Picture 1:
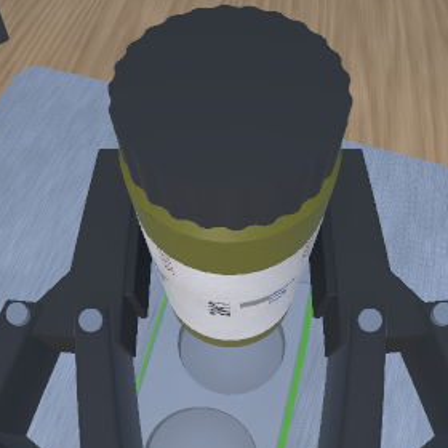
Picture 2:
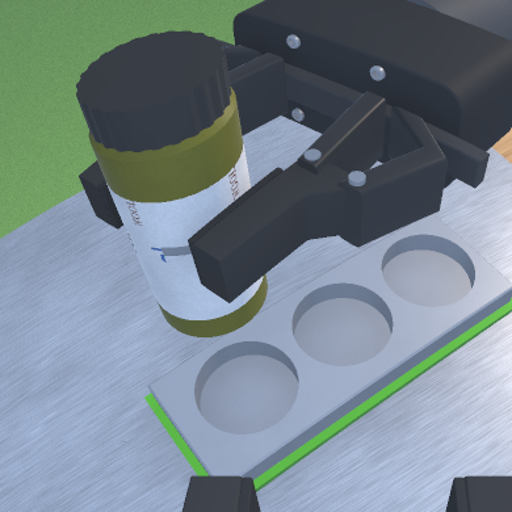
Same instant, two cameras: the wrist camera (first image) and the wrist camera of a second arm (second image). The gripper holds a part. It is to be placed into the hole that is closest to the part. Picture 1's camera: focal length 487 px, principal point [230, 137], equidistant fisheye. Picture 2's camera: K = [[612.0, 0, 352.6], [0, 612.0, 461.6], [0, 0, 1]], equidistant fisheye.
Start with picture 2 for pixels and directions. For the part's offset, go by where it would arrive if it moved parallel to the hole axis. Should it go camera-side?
No.

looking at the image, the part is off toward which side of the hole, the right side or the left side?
the left side

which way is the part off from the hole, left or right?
left
